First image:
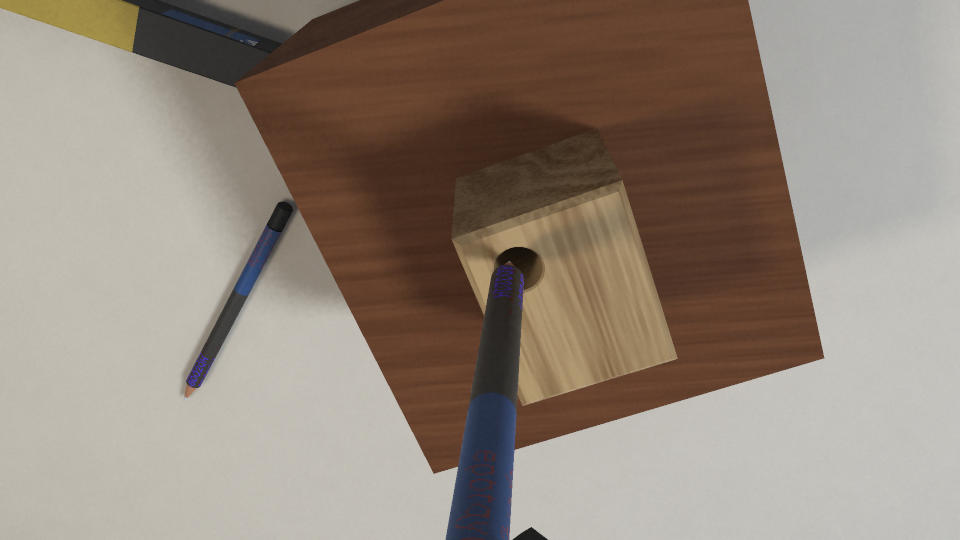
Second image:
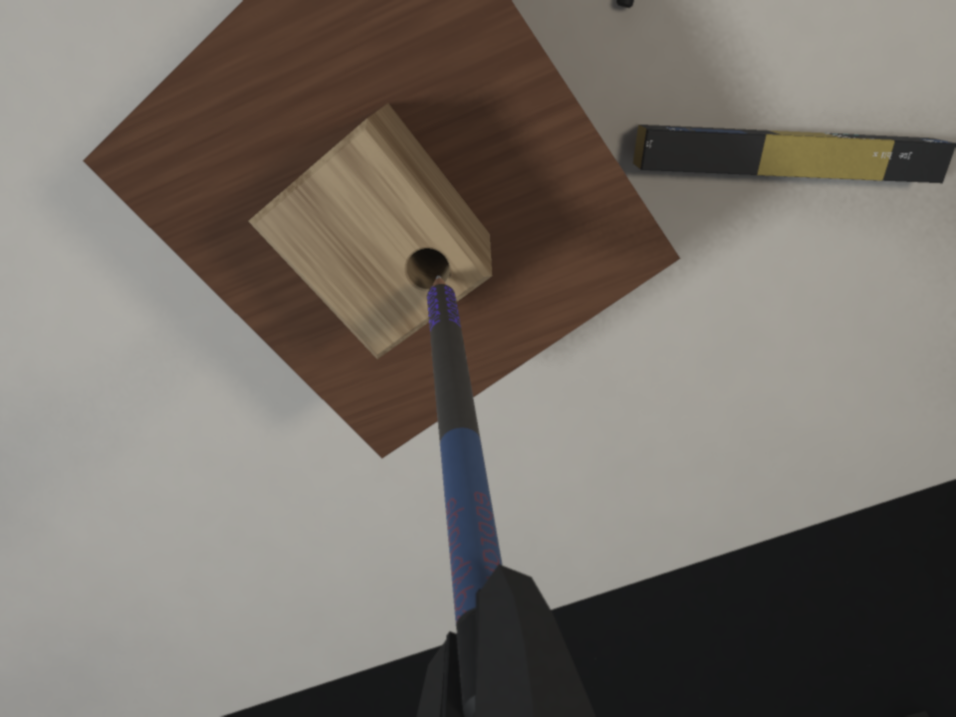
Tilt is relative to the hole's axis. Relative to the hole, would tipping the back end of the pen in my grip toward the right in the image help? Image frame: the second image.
No
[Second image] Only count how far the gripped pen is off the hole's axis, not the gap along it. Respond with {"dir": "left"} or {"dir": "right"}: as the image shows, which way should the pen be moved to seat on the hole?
{"dir": "left"}
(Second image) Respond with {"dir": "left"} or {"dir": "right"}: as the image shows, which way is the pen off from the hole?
{"dir": "right"}
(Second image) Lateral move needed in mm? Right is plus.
-3 mm
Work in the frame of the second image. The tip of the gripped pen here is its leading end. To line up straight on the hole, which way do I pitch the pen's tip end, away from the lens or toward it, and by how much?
Away from the lens, 4°
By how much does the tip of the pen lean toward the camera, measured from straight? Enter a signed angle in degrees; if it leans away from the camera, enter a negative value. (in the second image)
4°
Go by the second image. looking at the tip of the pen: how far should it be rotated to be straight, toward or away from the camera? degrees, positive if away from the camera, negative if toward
+4°
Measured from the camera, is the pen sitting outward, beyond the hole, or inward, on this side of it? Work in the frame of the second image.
Outward
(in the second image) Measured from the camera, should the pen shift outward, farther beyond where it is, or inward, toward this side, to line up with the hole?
Inward
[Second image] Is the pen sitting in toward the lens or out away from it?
out
